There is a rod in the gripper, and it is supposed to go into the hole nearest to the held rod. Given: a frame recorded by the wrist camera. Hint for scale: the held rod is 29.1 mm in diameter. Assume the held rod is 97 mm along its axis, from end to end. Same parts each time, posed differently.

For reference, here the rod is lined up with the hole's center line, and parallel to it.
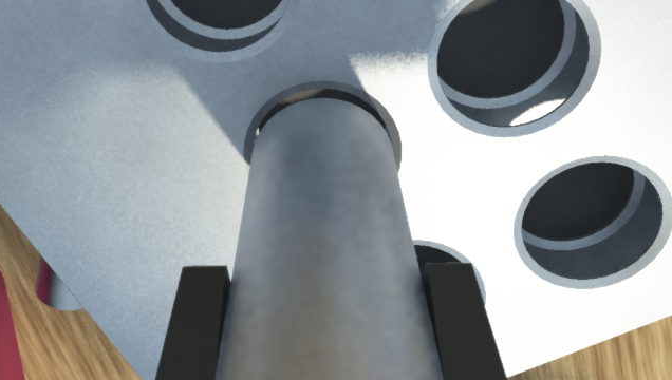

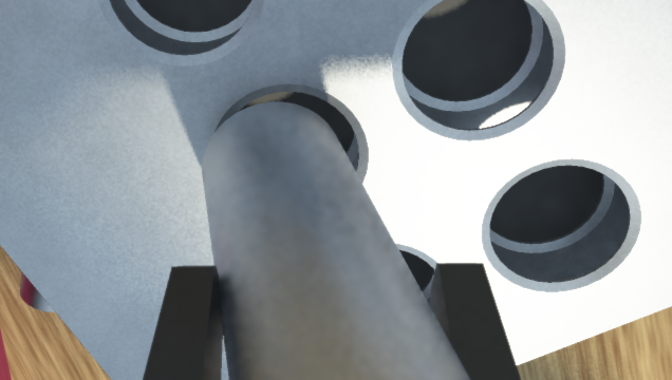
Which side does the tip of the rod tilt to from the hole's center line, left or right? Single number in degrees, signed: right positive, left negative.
-11

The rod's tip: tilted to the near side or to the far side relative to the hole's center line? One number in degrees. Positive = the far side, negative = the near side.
2
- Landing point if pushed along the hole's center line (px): [272, 158]

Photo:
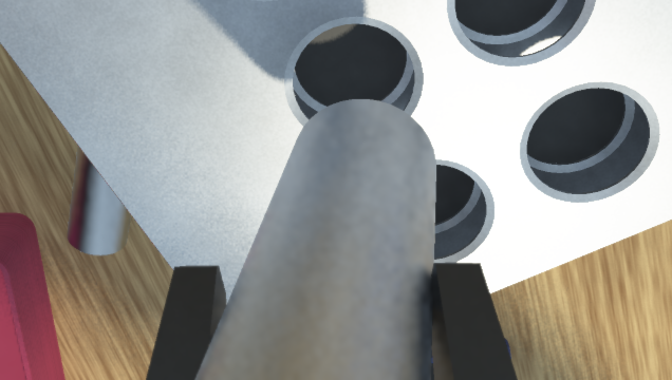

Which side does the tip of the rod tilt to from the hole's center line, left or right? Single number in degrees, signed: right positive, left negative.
9

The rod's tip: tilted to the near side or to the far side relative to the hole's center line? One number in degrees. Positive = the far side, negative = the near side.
3
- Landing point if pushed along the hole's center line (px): [355, 101]

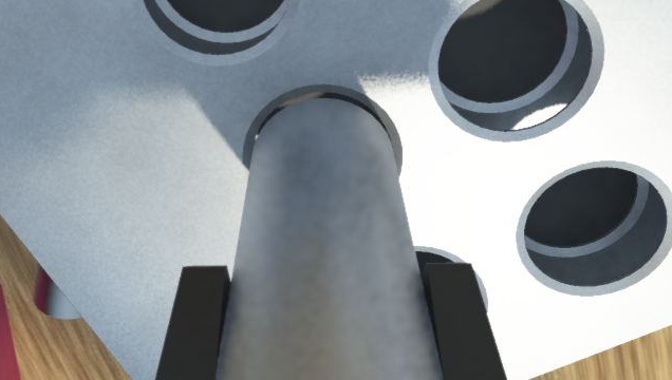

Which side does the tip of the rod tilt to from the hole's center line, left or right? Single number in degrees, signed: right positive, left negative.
0

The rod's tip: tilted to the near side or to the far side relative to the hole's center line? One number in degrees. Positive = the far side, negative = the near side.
-1
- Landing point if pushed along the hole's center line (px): [322, 159]

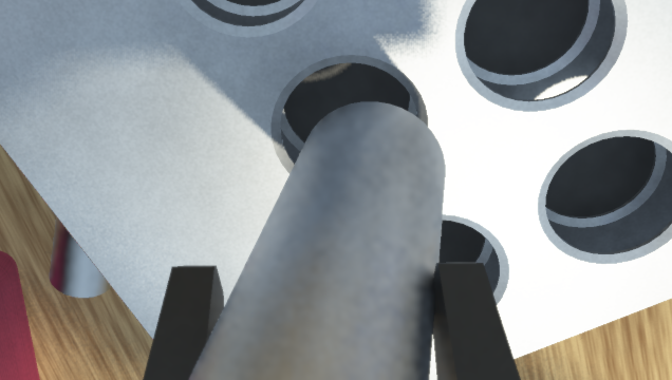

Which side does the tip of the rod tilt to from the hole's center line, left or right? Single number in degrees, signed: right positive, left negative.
11

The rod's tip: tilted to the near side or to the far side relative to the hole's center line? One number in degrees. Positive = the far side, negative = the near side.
2
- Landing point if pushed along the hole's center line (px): [370, 149]

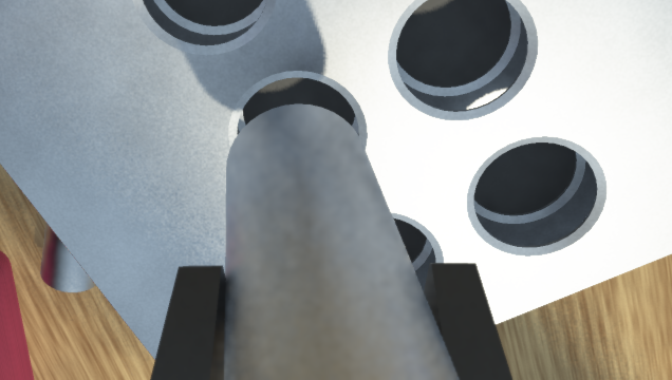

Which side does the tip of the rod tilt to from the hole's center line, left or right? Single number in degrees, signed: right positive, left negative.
-6

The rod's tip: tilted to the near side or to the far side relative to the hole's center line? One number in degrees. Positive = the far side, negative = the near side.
2
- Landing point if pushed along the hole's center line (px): [298, 120]

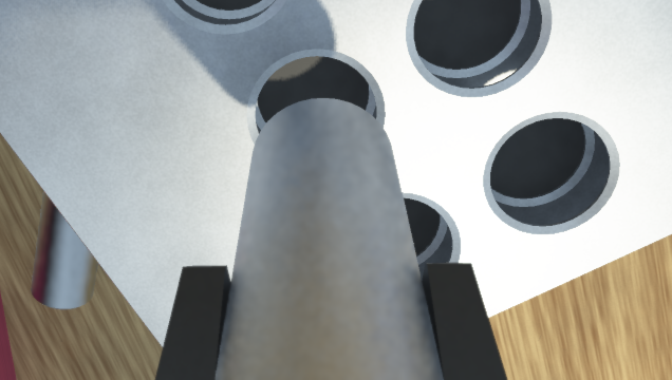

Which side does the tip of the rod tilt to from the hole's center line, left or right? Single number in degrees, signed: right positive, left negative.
3

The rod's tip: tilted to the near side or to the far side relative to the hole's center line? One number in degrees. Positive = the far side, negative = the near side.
-3
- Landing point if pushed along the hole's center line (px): [315, 116]
